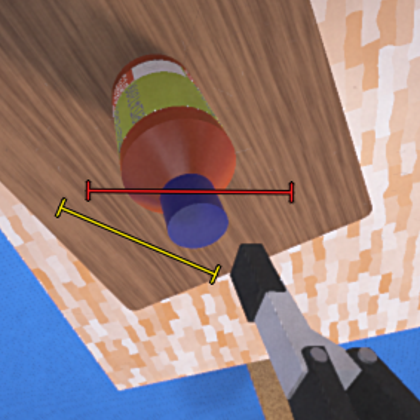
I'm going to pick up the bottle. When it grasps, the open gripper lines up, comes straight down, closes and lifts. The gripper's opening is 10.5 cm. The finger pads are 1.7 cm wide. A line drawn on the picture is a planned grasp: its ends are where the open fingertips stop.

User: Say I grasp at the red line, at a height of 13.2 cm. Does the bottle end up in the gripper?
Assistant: Yes.
